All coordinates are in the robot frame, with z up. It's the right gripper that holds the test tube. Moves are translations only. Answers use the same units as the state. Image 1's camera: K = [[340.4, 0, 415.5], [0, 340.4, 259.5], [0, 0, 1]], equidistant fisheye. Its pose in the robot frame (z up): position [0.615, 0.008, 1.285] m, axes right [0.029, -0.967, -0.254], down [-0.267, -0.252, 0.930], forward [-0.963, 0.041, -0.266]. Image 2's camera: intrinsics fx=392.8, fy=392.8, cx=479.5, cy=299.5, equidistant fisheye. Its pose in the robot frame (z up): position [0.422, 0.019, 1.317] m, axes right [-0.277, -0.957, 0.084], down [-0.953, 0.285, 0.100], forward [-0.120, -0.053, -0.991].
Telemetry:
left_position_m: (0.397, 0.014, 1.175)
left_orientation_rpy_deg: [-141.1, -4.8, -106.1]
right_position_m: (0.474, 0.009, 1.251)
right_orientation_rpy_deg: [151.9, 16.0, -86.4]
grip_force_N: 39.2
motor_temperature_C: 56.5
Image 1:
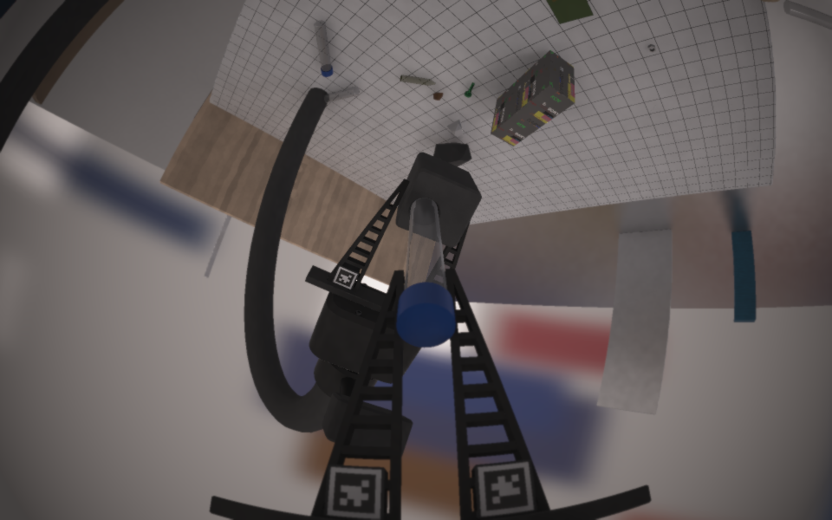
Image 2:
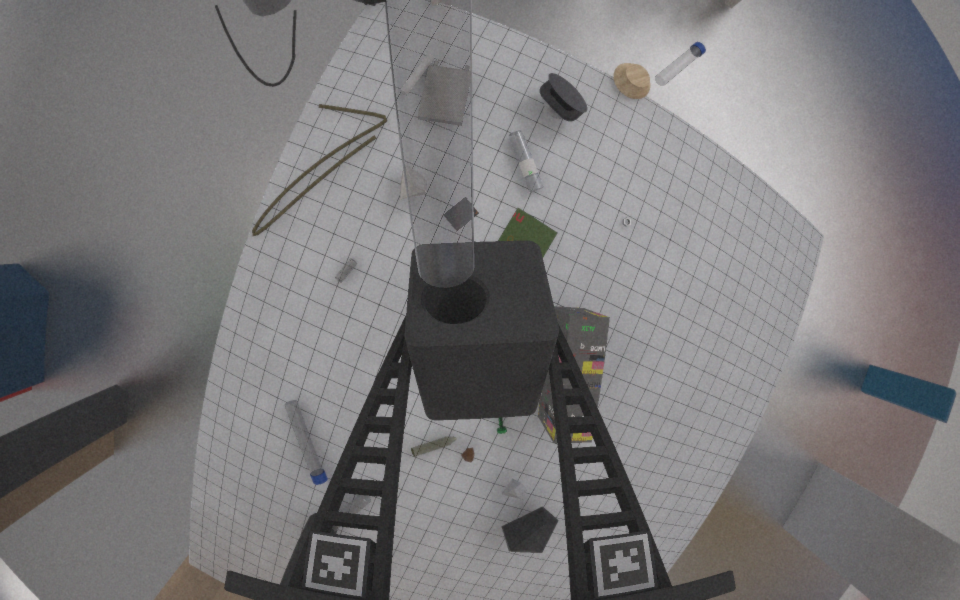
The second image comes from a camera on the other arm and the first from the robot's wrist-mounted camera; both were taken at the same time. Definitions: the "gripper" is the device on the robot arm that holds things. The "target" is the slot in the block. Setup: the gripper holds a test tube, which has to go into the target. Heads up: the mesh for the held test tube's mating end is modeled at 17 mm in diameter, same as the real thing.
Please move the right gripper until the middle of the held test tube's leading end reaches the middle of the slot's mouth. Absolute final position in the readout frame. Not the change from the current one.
(0.465, 0.009, 1.249)
